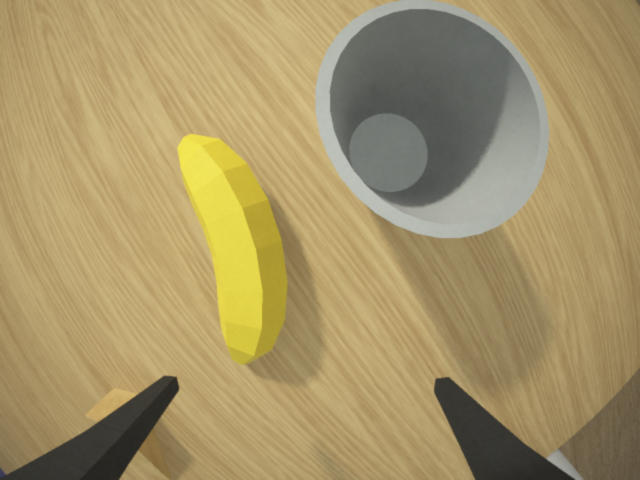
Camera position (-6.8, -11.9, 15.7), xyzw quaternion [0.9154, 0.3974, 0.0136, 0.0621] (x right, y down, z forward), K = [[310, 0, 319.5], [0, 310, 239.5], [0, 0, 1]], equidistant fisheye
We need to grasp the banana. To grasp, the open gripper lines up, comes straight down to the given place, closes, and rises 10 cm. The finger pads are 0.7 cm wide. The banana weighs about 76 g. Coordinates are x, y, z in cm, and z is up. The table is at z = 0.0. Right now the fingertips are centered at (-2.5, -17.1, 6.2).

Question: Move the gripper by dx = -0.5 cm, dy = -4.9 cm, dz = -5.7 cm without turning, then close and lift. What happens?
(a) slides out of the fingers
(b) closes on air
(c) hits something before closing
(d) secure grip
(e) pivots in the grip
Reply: b

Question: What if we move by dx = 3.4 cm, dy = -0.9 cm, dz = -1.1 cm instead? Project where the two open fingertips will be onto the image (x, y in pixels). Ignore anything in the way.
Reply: (233, 428) and (449, 422)

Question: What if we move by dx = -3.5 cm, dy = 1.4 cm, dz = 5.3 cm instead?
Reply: (28, 355) and (480, 388)

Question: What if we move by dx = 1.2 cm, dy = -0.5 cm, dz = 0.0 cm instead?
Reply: (195, 408) and (441, 407)
